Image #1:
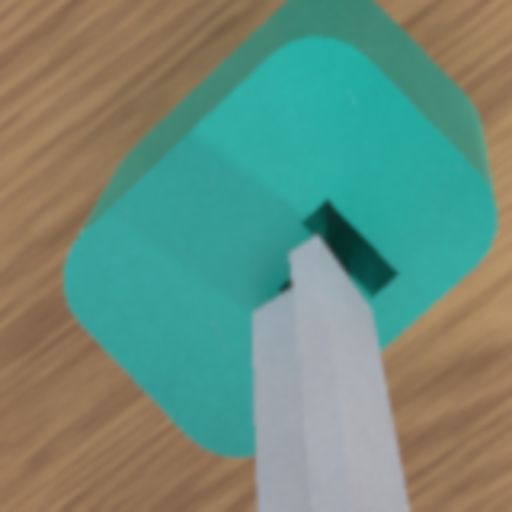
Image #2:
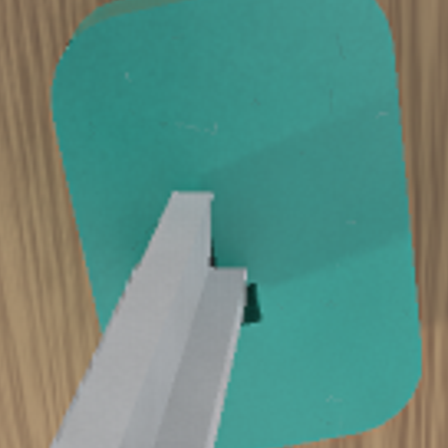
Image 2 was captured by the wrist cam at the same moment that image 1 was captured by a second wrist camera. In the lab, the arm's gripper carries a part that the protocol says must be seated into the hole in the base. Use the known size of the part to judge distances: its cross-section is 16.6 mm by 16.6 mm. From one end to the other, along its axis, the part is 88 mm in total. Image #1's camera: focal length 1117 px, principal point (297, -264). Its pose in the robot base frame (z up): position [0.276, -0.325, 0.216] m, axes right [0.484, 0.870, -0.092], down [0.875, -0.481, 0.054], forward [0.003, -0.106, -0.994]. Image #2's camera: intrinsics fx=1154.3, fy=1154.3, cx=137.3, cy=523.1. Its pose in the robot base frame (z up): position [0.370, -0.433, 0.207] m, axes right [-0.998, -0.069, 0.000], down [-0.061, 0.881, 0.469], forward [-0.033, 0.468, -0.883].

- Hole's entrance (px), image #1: (326, 270)
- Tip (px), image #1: (302, 297)
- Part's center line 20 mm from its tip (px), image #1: (311, 383)
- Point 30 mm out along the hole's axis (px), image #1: (312, 382)
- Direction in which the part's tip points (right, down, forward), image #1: [-0.06, -0.15, 0.99]
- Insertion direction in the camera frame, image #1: [0.09, -0.05, 0.99]
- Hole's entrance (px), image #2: (197, 278)
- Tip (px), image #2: (191, 247)
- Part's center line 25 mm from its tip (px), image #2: (169, 310)
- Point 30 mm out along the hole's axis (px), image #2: (208, 344)
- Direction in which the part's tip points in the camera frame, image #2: [0.16, -0.53, 0.83]
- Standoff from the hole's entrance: 0.002 m
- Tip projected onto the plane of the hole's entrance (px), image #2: (191, 243)
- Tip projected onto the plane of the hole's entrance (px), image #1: (303, 290)
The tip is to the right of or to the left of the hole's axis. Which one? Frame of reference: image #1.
Left
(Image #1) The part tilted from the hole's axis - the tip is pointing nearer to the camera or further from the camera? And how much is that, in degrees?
4.2° nearer
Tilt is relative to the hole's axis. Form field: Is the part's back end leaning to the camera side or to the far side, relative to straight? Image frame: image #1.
The back end leans 4.2° to the far side.
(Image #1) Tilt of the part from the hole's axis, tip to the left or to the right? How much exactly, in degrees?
9.2° left
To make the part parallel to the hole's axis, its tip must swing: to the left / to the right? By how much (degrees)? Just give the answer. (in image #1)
9.2° right
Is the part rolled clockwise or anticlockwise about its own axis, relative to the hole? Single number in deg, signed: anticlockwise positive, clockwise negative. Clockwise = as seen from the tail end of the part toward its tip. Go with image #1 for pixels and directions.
-11.5
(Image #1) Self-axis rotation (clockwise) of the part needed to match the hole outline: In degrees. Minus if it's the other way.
-11.5
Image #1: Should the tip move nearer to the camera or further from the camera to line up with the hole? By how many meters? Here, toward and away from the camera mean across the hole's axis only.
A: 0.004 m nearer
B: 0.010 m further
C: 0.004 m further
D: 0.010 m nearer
A
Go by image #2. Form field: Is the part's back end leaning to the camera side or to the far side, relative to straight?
The back end leans 2.6° to the far side.
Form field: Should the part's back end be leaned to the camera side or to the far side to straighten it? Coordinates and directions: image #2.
The back end should be leaned 2.6° to the camera side.
